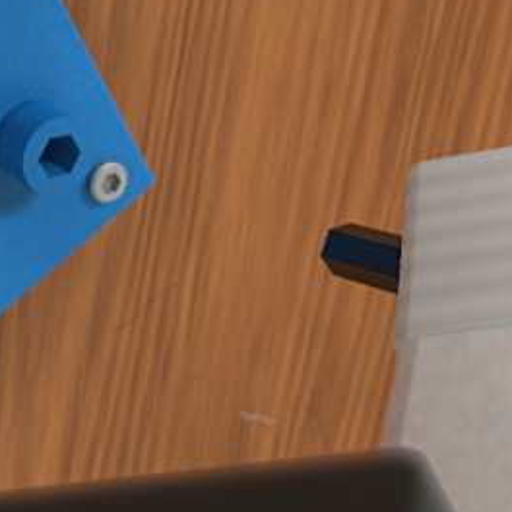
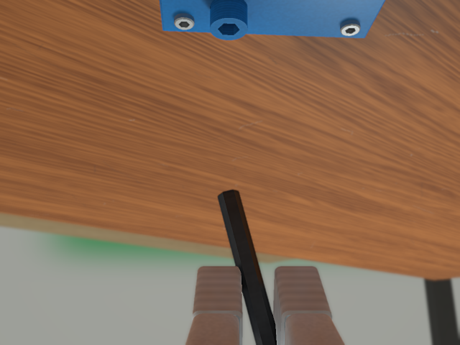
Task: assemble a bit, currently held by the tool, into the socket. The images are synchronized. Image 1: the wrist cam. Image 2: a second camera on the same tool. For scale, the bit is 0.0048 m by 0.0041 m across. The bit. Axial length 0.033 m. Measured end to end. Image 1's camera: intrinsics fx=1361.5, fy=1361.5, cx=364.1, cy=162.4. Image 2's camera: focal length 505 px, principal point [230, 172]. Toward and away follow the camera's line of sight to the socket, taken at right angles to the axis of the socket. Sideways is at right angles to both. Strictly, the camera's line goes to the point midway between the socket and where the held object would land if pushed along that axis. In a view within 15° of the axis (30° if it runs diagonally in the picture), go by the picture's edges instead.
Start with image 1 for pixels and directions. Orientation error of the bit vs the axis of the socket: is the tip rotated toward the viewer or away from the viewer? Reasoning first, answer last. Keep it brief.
If it were straight, the bit would be seen about 50° from end-on
It's seen about 38° from end-on
Its back end leans 50 - 38 = 12° toward the viewer, so its tip points away from the viewer
=> Away
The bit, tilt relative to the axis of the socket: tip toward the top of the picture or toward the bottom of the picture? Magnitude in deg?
7° down
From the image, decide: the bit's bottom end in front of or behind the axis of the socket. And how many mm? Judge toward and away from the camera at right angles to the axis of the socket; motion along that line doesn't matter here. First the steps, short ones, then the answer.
Image 1: tip at [340, 248], socket at [59, 156]
Image 2: tip at [227, 192], socket at [228, 29]
Let g be the gap along the axis, d the offset away from image 1's camera, and s the offset downward in image 1
s ≈ -5.1 mm
In image 1 it looks 24.4 mm out along the axis: 0.62 g + 0.79 d + 0.02 s = 24.4
In image 2 it looks -0.2 mm across the axis (right is positive): -0.92 d - 0.39 s = -0.2
Solving: g = 36.5 mm, d = 2.4 mm
=> 2.4 mm behind
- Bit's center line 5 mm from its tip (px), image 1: [375, 258]
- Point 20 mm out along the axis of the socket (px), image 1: [177, 224]
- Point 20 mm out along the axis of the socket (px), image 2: [228, 109]
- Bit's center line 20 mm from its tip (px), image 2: [252, 285]
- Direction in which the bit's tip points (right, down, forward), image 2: [-0.25, -0.93, 0.28]
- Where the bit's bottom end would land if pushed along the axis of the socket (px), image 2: [227, 43]
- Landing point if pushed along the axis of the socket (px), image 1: [100, 121]
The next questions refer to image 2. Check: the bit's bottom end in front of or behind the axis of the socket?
Behind
